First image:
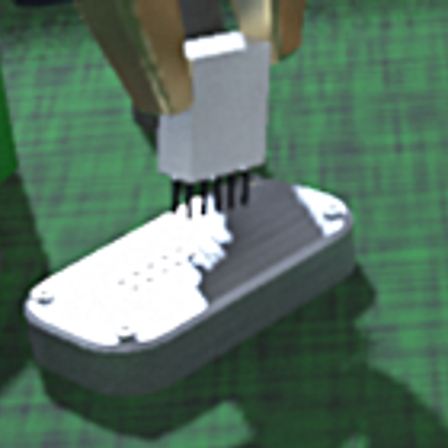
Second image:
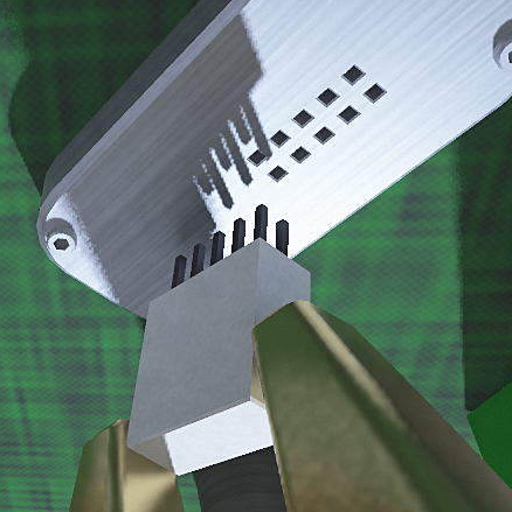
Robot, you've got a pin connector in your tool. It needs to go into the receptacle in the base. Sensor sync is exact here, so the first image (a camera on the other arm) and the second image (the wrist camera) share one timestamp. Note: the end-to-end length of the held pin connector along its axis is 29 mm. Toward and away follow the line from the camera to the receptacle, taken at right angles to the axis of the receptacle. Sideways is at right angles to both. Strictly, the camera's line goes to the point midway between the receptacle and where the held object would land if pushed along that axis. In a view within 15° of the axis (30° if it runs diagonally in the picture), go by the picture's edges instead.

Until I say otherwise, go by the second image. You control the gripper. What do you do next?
Swing the pin connector's rear end 10 degrees to the right and 7 degrees nearer to the camera, pivoting on its tip. Shift the pin connector 12 mm to the right and 12 mm nearer to the camera. Then slide it straight in.
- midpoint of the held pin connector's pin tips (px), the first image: [210, 210]
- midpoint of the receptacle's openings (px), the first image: [157, 268]
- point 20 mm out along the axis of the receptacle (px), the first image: [142, 160]
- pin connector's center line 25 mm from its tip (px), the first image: [215, 66]
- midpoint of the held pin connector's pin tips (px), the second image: [229, 241]
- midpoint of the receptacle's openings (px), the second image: [313, 127]
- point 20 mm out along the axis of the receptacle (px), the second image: [347, 233]
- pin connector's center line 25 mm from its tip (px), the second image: [213, 412]
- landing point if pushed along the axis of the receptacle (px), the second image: [227, 226]
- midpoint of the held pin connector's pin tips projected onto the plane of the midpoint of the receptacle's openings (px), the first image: [211, 226]
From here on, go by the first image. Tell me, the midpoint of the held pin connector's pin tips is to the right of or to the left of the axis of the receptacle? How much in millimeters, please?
right, 10 mm
